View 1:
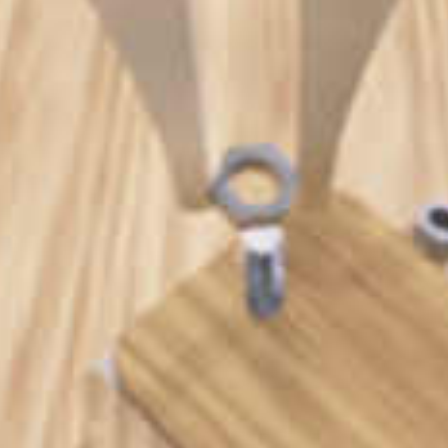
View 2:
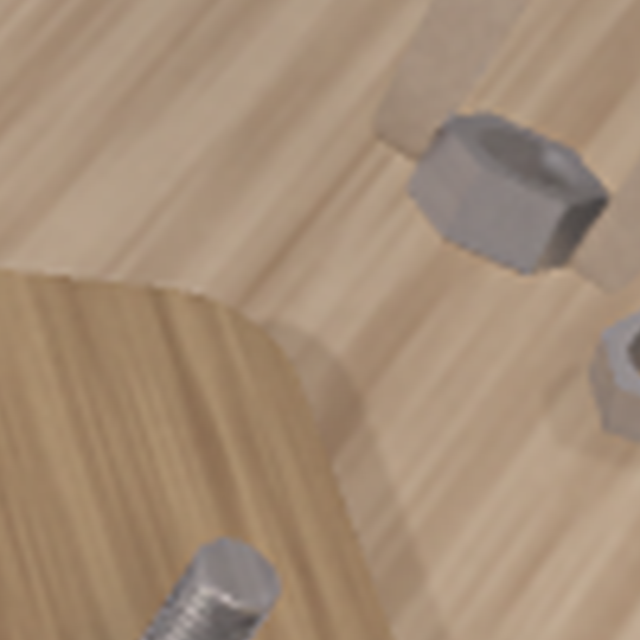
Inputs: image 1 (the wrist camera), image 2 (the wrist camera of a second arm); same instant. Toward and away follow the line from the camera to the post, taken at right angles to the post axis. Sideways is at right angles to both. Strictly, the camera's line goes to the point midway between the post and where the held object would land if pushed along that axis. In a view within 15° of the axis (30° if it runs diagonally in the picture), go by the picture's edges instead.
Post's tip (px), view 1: (260, 236)
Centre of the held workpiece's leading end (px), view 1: (251, 194)
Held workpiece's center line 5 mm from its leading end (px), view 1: (255, 180)
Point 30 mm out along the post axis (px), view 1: (256, 108)
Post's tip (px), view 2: (240, 572)
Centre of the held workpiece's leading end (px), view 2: (488, 230)
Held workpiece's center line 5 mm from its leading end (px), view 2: (526, 158)
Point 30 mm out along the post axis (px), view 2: (464, 235)
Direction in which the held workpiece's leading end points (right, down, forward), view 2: [-0.34, 0.78, 0.52]
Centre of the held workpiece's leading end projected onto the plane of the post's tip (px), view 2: (307, 499)
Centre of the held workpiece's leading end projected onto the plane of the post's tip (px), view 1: (256, 293)
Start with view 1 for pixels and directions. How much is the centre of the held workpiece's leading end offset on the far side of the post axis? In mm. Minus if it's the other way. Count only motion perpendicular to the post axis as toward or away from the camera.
-9.6
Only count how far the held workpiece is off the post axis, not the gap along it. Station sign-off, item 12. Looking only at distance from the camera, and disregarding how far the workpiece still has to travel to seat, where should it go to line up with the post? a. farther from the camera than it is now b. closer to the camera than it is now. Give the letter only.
a
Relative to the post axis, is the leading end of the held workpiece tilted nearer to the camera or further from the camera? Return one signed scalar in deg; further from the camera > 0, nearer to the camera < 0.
14
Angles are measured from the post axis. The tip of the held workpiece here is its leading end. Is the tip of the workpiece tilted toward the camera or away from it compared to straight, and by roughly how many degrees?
Away from the camera, 14°
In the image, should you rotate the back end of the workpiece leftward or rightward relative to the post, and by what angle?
Leftward, 6°
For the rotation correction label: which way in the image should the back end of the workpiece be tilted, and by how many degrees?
Left, 6°
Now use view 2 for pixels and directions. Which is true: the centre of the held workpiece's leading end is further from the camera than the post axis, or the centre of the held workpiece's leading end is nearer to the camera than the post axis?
Further
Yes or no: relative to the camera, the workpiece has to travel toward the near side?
Yes
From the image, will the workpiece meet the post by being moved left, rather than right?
Yes
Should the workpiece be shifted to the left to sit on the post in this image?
Yes
